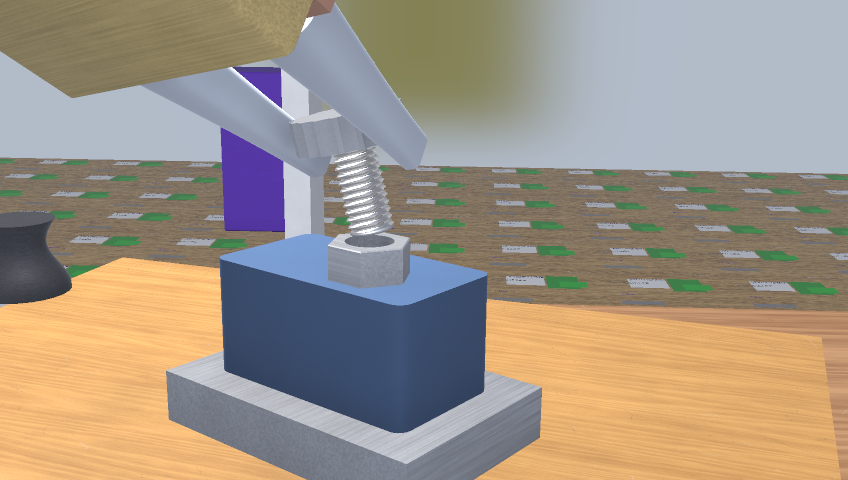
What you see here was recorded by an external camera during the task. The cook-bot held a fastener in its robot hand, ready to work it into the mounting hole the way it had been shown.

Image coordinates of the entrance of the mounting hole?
[369, 241]

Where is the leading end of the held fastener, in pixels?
[372, 230]

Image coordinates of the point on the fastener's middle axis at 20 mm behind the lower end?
[359, 174]

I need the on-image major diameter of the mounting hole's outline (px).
50

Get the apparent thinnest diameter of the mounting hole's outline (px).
12

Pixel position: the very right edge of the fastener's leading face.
[392, 226]

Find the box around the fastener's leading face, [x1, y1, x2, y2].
[351, 224, 392, 237]

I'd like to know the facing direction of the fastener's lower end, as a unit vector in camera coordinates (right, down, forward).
[0.20, 0.95, 0.23]

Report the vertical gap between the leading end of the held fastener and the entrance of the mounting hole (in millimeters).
3.4

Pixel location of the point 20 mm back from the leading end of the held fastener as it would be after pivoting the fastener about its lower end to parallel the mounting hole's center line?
[372, 173]

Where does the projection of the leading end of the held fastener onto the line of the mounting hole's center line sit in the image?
[369, 231]

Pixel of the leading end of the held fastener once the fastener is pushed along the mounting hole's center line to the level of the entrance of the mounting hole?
[372, 240]

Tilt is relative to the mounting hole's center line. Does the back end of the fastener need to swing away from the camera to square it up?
No

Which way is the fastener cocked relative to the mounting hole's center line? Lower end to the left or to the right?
Right

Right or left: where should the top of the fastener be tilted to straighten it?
right

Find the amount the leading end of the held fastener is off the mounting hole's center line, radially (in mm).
1.2
